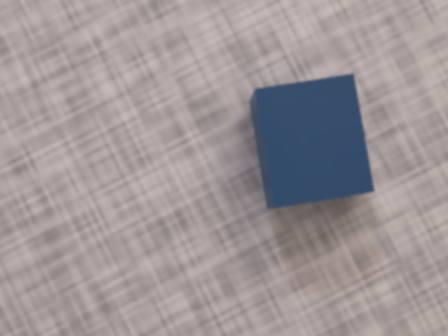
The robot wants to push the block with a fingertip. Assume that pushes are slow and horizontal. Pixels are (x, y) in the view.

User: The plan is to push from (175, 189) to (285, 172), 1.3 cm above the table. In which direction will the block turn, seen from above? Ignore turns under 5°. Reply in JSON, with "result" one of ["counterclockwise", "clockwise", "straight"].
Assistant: {"result": "counterclockwise"}

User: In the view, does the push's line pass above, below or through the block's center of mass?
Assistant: Below it

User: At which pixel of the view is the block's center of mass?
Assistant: (308, 144)

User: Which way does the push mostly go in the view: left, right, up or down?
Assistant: right
